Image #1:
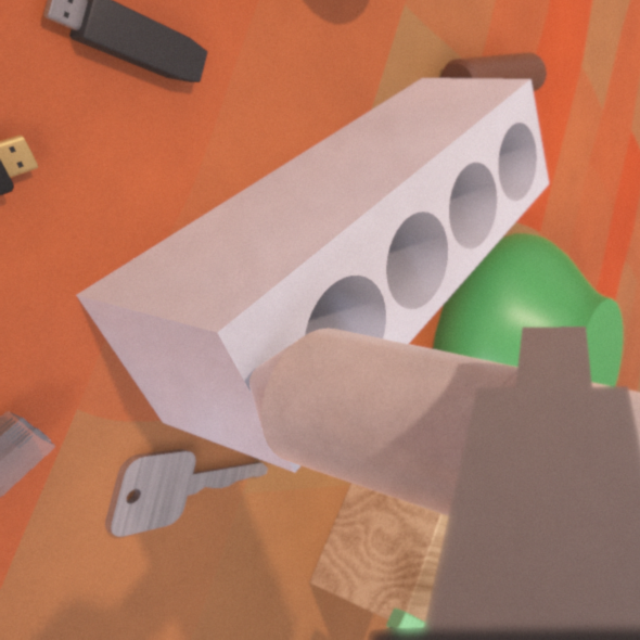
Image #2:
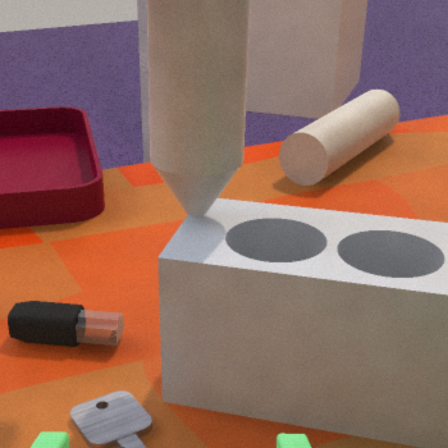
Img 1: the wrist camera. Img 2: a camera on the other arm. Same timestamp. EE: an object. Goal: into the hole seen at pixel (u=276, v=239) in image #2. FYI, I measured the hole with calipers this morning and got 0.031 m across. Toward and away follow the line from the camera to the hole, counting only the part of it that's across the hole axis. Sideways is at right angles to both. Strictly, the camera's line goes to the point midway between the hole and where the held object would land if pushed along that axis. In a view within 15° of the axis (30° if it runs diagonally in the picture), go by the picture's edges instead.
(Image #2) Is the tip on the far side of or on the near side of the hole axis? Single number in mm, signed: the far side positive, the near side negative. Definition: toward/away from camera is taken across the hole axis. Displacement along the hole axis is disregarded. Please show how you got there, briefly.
Image #2: tip at x=196, y=211, hole at x=276, y=239
Image #1: tip at x=262, y=379, hole at x=348, y=331
Let g be the gap along the axis, d the offset away from image #2's camera, and s the offset to the right in image #2
s ≈ -25.3 mm
In image #2 it looks 7.6 mm out along the axis: 0.9 g + 0.43 d + 0.03 s = 7.6
In image #1 it looks -15.6 mm out along the axis: 0.75 g - 0.58 d + 0.31 s = -15.6
Solving: g = 1.8 mm, d = 15.7 mm
So: 15.7
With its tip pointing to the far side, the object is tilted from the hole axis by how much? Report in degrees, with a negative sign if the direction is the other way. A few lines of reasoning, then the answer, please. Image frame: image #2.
If it were straight, the object would be seen about 66° from end-on
It's seen about 67° from end-on
Its rear end leans 67 - 66 = 1° to the far side, so its tip points to the near side
So: -1
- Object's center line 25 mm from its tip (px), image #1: x=342, y=400
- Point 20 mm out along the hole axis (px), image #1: x=406, y=344
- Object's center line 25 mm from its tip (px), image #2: x=197, y=136
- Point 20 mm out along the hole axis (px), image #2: x=279, y=177
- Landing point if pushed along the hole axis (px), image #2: x=196, y=216
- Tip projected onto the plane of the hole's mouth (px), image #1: x=257, y=377
